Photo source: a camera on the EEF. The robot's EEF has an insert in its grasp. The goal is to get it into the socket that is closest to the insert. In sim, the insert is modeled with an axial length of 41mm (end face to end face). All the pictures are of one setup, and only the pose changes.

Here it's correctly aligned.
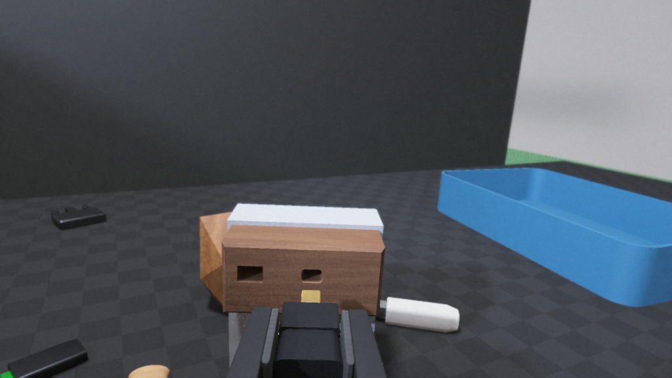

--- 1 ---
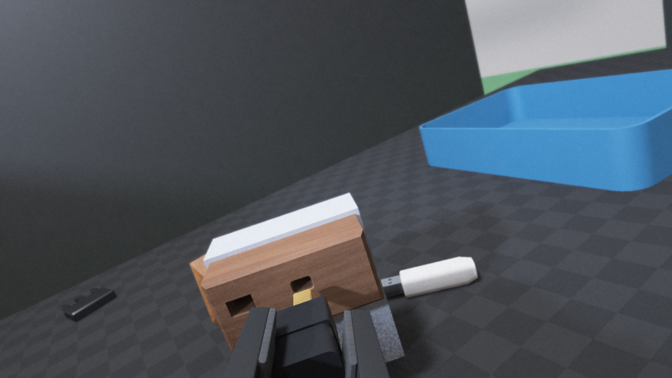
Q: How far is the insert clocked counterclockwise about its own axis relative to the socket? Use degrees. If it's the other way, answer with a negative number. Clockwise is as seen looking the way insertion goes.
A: 0
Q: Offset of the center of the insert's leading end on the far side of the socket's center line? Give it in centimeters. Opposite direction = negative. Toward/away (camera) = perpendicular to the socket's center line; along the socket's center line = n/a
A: 0.0
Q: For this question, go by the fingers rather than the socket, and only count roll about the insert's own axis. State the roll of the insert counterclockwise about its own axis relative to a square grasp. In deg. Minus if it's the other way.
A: +21
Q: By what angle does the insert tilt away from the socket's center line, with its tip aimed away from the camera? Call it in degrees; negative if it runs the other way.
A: 0

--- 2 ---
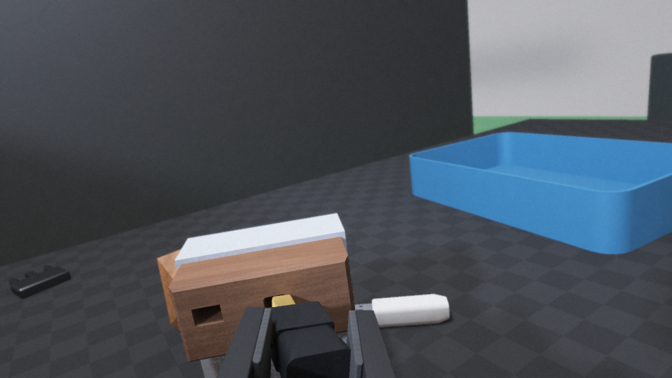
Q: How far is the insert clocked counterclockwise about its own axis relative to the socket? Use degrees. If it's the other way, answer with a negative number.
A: -11
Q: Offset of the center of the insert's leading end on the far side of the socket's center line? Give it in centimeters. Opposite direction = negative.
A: -0.1
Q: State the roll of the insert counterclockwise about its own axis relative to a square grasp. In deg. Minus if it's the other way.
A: +1
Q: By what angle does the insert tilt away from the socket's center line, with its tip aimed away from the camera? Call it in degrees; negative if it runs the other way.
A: +3

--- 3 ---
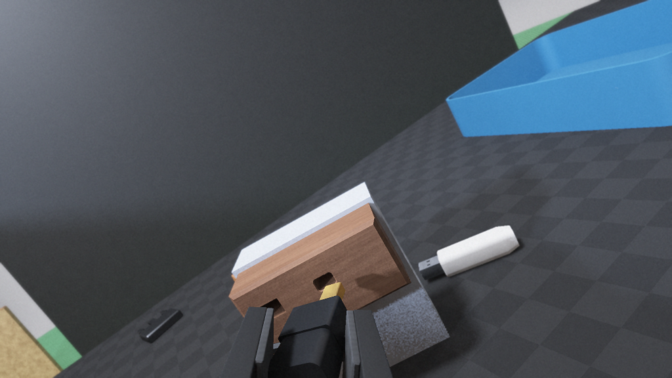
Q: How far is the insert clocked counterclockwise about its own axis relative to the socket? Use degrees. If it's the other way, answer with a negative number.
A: -4
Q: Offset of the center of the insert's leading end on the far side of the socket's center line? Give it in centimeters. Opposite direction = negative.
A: -0.2
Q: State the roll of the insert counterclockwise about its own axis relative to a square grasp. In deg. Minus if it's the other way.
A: +30
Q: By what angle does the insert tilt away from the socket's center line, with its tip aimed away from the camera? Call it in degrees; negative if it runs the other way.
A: -6

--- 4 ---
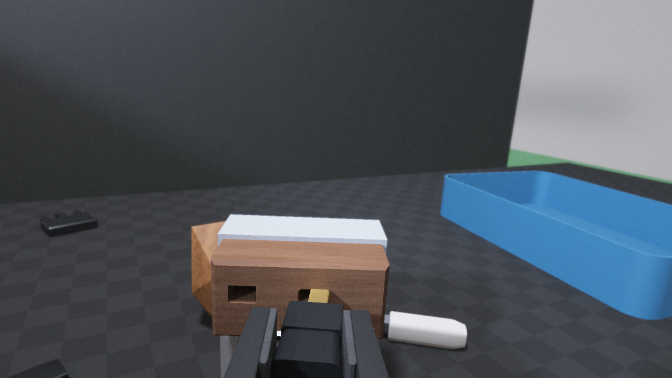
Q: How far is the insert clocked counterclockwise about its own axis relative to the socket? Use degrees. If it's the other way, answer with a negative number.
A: 0
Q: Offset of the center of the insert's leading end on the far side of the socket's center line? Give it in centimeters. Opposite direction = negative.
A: -0.1
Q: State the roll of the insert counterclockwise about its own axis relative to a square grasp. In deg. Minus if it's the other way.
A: 0
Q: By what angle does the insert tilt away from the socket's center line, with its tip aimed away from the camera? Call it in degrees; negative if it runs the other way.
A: -1

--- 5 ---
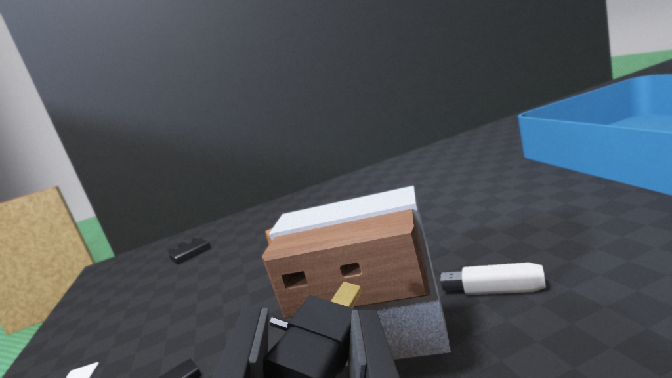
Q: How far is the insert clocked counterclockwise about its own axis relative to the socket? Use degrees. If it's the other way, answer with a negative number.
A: -19
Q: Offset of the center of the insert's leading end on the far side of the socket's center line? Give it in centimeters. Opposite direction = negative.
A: -0.5
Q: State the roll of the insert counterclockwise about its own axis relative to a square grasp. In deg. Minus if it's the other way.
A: +3
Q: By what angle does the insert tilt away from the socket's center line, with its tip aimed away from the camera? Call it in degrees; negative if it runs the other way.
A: -8

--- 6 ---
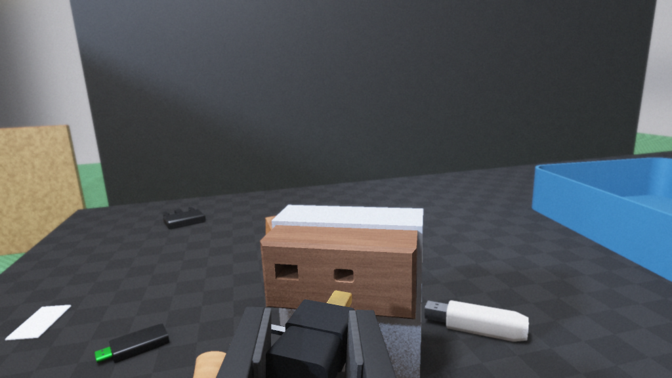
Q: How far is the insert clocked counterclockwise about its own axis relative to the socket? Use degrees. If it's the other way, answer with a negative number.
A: -3
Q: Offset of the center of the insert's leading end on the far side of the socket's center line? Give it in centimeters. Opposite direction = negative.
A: -0.2
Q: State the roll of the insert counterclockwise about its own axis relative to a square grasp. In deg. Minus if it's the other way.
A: +3

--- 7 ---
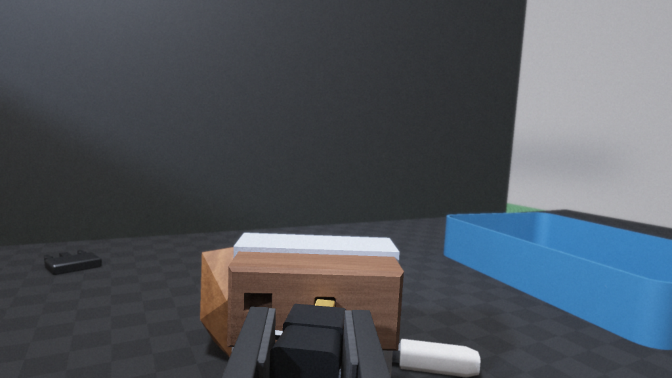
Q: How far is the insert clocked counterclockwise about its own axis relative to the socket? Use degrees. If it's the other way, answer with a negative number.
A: 0
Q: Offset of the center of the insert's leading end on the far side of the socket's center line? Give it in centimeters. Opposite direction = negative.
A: 0.0
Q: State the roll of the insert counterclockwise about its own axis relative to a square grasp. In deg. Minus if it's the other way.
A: 0
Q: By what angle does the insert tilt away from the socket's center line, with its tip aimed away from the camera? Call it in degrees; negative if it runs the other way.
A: 0
